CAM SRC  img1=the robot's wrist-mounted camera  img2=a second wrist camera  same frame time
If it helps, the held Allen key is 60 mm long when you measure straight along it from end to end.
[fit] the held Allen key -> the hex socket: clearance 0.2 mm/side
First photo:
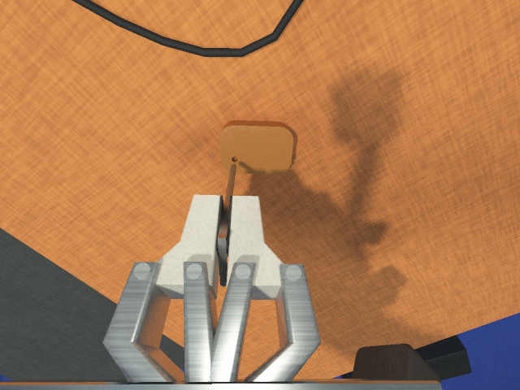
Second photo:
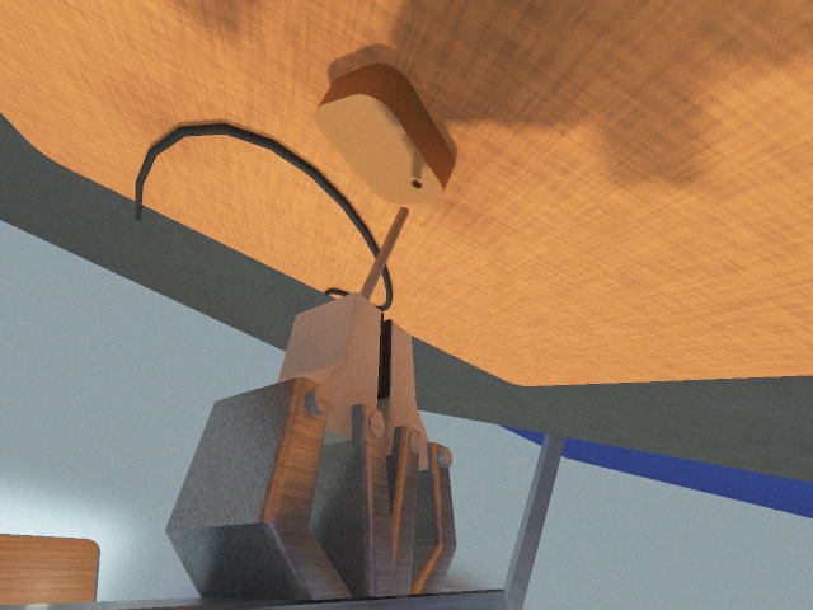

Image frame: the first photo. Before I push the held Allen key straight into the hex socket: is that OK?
Yes. It's lined up and straight, so guide it straight in.
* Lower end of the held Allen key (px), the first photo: (233, 166)
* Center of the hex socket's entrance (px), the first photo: (234, 159)
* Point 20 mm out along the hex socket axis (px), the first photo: (232, 175)
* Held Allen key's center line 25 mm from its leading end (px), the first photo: (230, 189)
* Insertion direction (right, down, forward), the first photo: [-0.02, -0.50, 0.87]
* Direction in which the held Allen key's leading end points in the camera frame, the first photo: [-0.02, -0.50, 0.86]
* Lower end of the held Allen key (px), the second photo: (405, 209)
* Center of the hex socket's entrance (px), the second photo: (416, 184)
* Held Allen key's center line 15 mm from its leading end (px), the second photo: (384, 253)
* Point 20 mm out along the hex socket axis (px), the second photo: (390, 241)
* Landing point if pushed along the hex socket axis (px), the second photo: (416, 184)
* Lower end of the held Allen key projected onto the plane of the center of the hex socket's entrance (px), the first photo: (234, 159)
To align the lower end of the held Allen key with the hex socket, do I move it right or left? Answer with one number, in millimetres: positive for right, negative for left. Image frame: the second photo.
0.1
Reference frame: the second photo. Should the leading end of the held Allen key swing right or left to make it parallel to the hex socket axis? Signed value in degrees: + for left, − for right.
0
